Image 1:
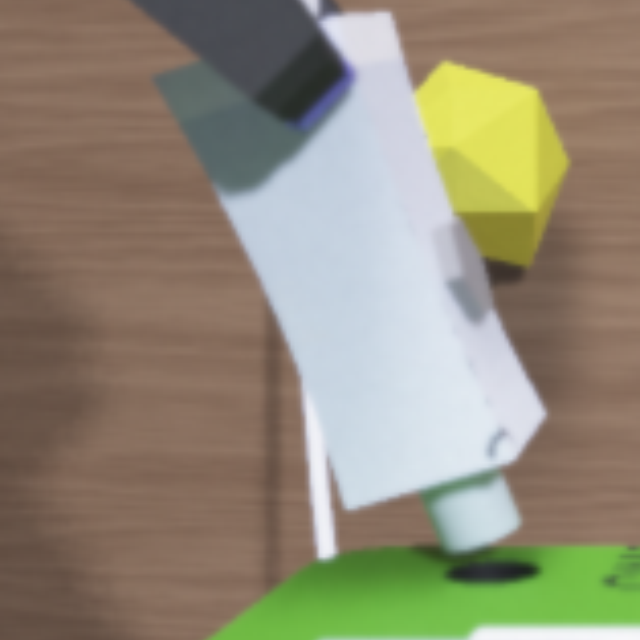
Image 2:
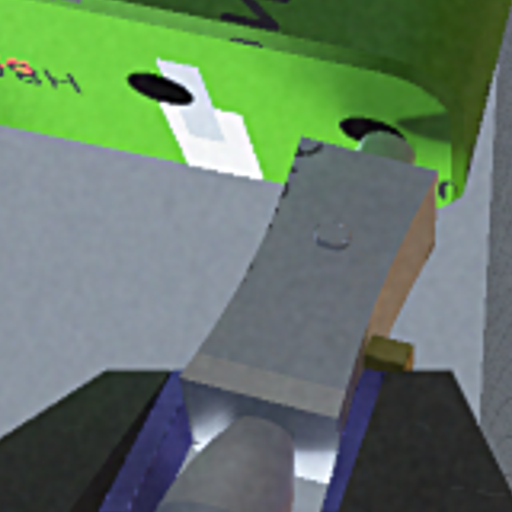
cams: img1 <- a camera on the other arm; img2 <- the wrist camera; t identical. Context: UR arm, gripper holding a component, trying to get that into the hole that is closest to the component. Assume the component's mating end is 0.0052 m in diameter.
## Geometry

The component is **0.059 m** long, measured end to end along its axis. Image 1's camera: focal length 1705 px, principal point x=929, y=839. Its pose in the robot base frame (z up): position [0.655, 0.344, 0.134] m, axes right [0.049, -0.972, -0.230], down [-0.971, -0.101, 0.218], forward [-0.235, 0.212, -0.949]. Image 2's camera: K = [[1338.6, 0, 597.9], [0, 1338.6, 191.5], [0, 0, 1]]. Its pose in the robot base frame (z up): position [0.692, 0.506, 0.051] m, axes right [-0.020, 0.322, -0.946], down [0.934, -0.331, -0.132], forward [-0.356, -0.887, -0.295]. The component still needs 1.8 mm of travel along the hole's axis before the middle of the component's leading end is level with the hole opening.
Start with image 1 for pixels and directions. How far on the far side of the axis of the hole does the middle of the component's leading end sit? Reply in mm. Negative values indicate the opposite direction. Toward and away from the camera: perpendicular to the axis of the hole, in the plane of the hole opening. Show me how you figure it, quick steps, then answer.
Image 1: tip at x=482, y=536, hole at x=493, y=572
Image 2: tip at x=388, y=151, hole at x=372, y=133
Let g be the gap along the axis, d the offset away from image 1's camera, and s the offset to the right in image 1
s ≈ -0.5 mm
In image 1 it looks 2.3 mm out along the axis: 0.97 g + 0.24 d = 2.3
In image 2 it looks 1.8 mm across the axis (right is positive): 0.91 d + 0.42 s = 1.8
Solving: g = 1.8 mm, d = 2.2 mm
Answer: 2.2
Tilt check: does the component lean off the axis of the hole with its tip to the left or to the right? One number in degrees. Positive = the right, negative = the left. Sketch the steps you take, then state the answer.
Tip at x=482, y=536
20 mm back along its center line: x=347, y=214
If it were straight, that would be at x=449, y=198
The difference has a component of 103.4 px to the left
At about 17.86 px/mm, that's 103.4 / 17.86 = 5.8 mm
Its rear end leans asin(5.8 / 20) = 17° that way, so its tip points to the right
Answer: 17
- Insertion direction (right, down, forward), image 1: [-0.01, 0.92, 0.40]
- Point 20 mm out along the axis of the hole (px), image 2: x=312, y=343
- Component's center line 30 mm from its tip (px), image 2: x=260, y=441
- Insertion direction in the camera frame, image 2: [0.18, -0.90, 0.40]
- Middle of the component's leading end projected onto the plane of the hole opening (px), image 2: x=393, y=133
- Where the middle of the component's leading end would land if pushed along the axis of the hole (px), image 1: x=484, y=564
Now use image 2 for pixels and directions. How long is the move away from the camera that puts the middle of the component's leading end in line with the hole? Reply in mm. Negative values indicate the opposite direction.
1.3
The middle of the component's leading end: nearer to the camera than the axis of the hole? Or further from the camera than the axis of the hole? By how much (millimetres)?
Nearer, 1.3 mm
